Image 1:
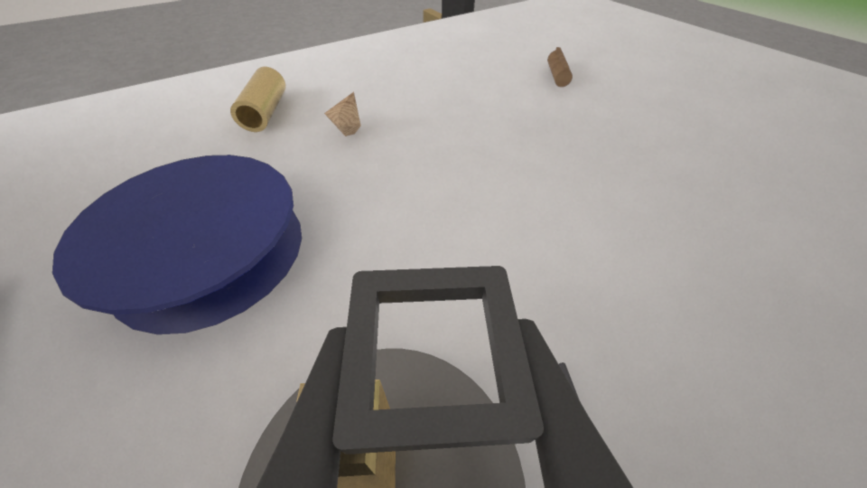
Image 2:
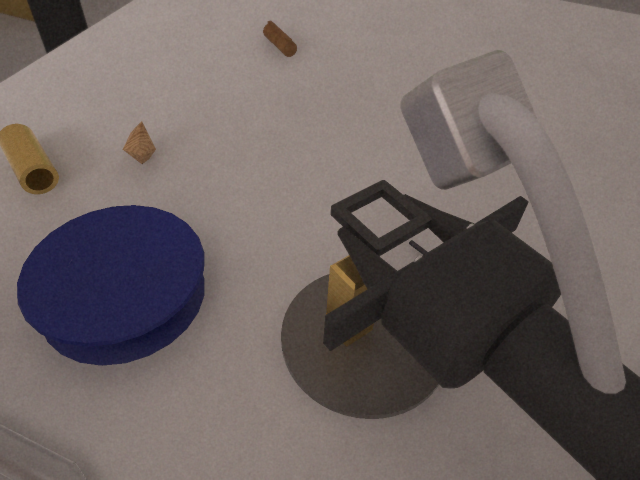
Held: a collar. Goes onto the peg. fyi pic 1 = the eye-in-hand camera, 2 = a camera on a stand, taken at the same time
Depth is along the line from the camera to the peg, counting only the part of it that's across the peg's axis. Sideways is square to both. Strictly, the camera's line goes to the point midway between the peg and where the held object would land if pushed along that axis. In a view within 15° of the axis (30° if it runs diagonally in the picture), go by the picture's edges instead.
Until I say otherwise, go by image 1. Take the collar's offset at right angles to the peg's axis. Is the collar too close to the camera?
No.
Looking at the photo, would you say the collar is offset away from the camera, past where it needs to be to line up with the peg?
Yes
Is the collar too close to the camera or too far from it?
Too far
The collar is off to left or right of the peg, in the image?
Right
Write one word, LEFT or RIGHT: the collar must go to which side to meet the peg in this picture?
LEFT
